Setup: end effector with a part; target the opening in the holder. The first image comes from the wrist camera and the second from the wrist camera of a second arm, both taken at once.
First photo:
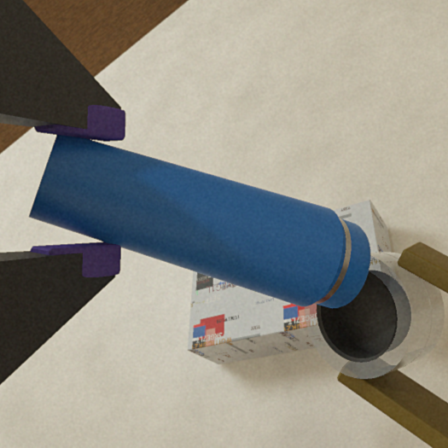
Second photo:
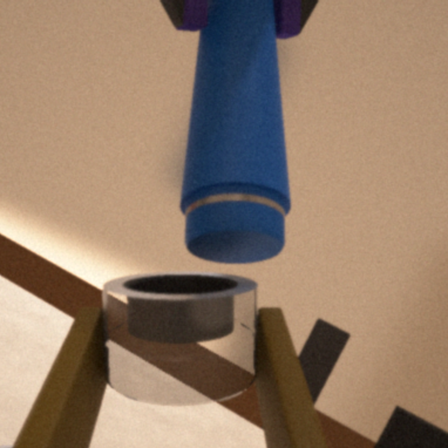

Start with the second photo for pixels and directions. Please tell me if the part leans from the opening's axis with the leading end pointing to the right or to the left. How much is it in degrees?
1° left
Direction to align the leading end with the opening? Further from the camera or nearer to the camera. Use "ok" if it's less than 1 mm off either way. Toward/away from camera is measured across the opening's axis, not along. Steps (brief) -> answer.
The second photo: leading end at x=234, y=248, opening at x=180, y=283
The first photo: leading end at x=343, y=265, opening at x=354, y=314
Let g be the gap along the axis, d the offset away from the second photo's camera, and s the offset to the right in the second photo
s ≈ 13.4 mm
In the second photo it looks 8.8 mm out along the axis: 0.98 g + 0.18 d - 0.01 s = 8.8
In the first photo it looks -14.3 mm across the axis (down is positive): -0.71 d - 0.71 s = -14.3
Solving: g = 7.9 mm, d = 6.7 mm
Final answer: Nearer
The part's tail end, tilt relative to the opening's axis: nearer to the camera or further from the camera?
Further
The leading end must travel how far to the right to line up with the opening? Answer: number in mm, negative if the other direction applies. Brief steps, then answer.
Leading end at x=234, y=248, opening at x=180, y=283
Gap along the axis ≈ 7.8 mm
Pushed straight in, it lands at x=234, y=278
Its miss has a component of 53.3 px to the right
Scale that way ≈ 3.97 px/mm
Offset = 53.3 / 3.97 = 13.4 mm
Final answer: -13.4
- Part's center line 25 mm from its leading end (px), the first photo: x=270, y=243
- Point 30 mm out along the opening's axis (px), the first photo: x=293, y=325
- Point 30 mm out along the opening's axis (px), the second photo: x=179, y=158
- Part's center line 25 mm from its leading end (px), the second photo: x=235, y=162
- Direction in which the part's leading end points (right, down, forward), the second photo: [-0.03, 0.95, -0.30]
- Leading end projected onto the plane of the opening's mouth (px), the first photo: x=357, y=265
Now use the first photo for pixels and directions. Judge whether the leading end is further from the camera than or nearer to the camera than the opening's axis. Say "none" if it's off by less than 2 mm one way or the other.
Nearer
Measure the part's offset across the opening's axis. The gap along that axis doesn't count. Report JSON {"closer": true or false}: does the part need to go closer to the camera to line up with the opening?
{"closer": false}
